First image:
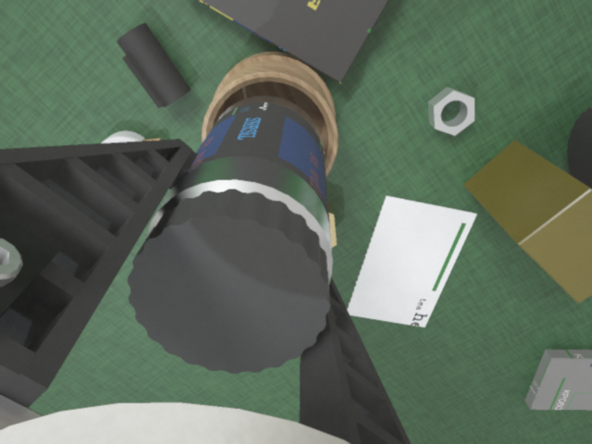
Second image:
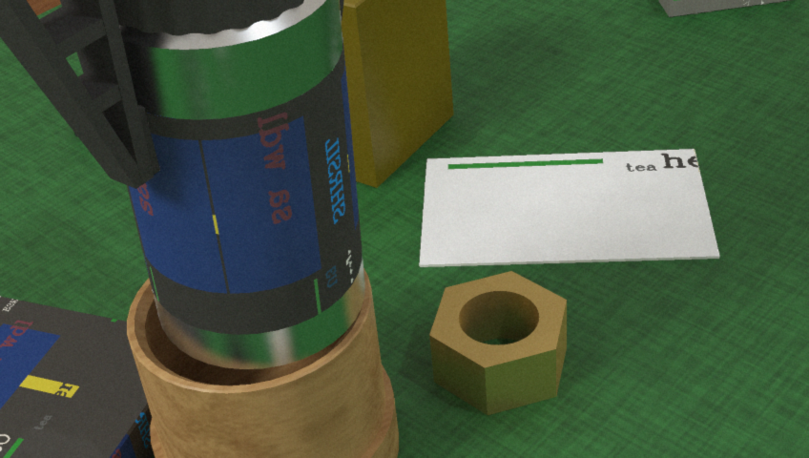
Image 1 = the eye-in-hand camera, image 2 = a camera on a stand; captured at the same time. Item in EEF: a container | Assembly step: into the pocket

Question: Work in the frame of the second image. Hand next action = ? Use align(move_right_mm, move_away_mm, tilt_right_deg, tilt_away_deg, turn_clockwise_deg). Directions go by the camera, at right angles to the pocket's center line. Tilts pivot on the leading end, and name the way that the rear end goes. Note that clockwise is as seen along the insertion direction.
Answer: align(-3.1, 1.5, -2, 2, 0)
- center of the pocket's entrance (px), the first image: (270, 143)
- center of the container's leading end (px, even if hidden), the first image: (267, 152)
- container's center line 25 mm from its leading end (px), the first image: (260, 176)
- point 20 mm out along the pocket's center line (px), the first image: (267, 160)
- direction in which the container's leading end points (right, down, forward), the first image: [0.03, -0.50, 0.87]
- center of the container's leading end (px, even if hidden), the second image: (263, 300)
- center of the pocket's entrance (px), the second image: (249, 303)
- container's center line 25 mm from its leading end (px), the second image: (248, 213)
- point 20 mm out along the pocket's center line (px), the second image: (234, 233)
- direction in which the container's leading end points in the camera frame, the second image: [0.05, 0.77, 0.64]
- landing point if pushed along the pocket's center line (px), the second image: (263, 304)
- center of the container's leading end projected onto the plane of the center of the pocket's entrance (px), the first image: (267, 151)
